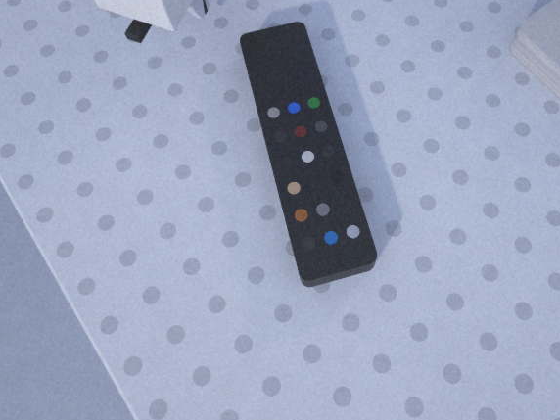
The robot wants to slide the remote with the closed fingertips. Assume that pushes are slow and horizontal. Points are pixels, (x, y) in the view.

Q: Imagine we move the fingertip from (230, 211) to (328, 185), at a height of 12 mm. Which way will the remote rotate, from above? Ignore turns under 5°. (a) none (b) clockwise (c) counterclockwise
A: c
